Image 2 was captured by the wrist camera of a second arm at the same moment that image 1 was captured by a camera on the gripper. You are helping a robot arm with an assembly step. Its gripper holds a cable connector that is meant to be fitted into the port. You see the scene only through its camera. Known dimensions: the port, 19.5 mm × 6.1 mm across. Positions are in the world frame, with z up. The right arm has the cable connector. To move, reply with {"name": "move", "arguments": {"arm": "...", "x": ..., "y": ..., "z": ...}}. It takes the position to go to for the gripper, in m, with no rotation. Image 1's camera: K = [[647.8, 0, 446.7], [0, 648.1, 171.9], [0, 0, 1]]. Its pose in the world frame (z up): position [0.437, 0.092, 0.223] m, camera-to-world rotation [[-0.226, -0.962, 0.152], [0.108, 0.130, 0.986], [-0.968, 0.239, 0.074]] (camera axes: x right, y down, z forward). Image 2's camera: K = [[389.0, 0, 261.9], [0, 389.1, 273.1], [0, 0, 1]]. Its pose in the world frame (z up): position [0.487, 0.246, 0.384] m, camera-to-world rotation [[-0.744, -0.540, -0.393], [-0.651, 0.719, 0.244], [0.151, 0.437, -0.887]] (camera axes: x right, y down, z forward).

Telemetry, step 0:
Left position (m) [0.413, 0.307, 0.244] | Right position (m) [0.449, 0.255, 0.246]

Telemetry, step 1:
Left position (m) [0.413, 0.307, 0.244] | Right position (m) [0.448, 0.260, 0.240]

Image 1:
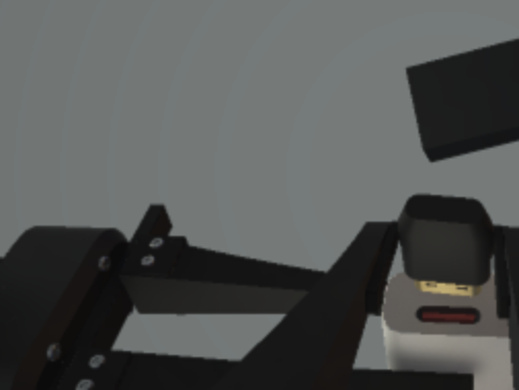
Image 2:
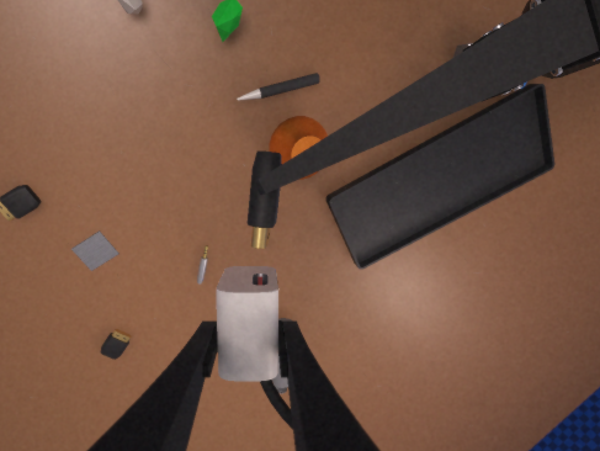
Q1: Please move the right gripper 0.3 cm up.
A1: {"name": "move", "arguments": {"arm": "right", "x": 0.448, "y": 0.260, "z": 0.243}}
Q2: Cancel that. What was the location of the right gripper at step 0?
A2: [0.449, 0.255, 0.246]
